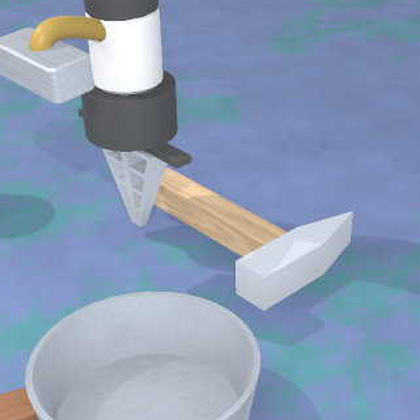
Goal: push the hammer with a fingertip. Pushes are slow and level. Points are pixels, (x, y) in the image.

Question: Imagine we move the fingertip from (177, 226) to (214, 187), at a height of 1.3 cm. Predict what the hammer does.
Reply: It slides, and turns clockwise by about 20° (seen from above).
